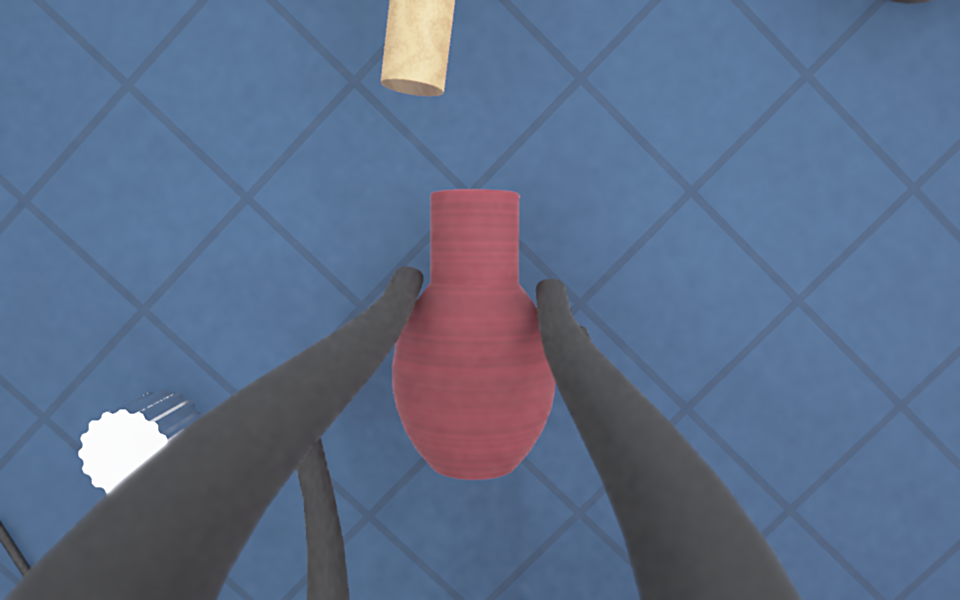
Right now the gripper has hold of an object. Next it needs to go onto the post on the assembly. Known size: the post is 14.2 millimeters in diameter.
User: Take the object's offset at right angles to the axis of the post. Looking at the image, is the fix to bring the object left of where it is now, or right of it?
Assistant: The fix is to bring it left.
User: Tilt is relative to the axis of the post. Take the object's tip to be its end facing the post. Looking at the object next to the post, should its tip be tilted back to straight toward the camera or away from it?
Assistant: Its tip should be tilted back toward the camera.
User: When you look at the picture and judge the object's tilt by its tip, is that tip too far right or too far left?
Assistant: The tip is too far left.
